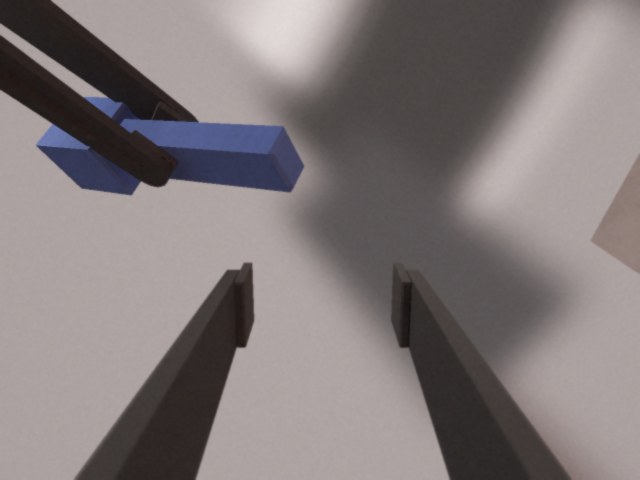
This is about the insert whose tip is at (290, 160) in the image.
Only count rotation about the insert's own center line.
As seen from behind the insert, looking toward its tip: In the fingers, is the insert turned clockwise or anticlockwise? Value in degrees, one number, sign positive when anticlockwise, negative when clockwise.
-7

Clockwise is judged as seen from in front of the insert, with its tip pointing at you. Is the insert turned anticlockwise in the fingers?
yes
